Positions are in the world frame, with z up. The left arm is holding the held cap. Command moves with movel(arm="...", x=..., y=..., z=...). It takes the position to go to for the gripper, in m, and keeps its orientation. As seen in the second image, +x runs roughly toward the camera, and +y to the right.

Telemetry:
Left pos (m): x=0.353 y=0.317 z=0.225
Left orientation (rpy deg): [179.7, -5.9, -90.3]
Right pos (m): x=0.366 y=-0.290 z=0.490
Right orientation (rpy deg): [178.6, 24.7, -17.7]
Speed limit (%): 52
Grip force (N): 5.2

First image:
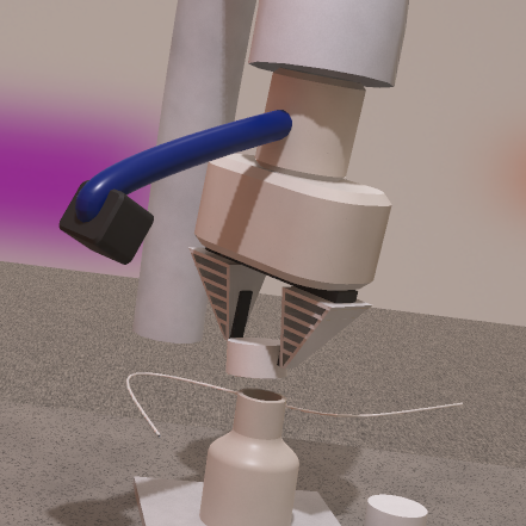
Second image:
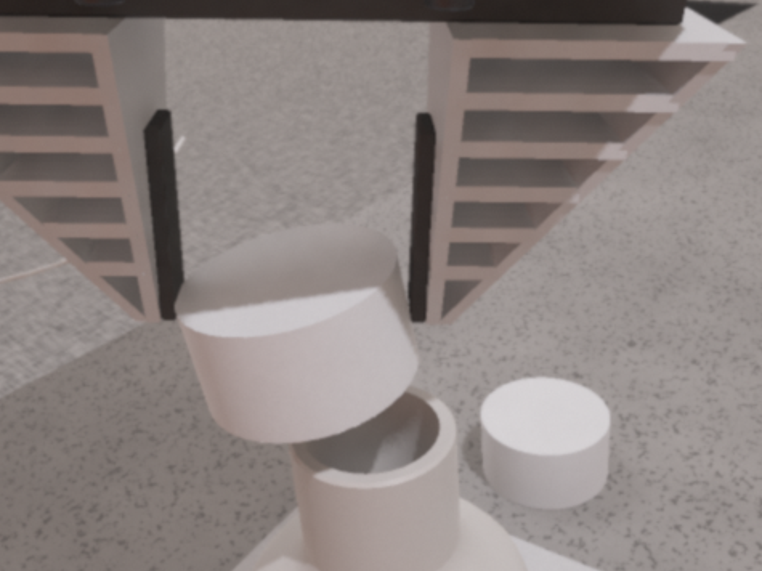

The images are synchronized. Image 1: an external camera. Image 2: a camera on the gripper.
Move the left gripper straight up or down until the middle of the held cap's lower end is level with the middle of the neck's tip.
movel(arm="left", x=0.353, y=0.317, z=0.216)
